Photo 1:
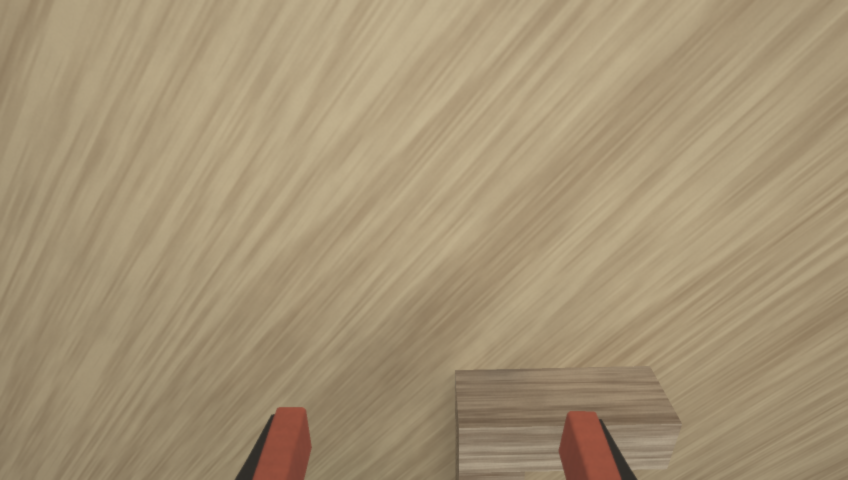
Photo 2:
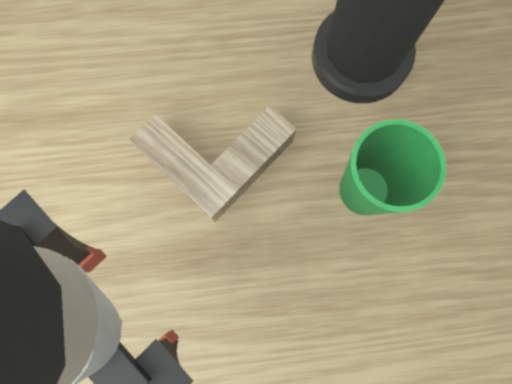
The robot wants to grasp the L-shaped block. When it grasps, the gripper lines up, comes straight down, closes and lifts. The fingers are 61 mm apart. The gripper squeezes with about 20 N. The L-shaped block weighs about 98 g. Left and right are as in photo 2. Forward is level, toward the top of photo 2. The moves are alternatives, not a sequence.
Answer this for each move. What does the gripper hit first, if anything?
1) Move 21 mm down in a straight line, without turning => Nothing
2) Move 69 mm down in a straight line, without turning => Nothing
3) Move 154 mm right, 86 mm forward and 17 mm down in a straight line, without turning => The cup
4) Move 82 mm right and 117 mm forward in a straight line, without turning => Nothing
